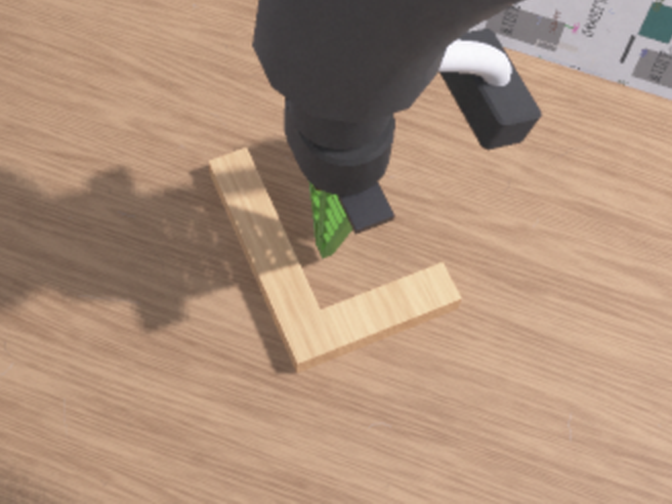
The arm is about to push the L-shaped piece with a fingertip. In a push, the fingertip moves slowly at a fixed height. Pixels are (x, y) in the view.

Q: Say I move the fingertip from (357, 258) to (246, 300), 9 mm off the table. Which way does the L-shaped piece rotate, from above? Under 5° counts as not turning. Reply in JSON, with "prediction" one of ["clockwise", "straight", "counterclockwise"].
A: {"prediction": "straight"}
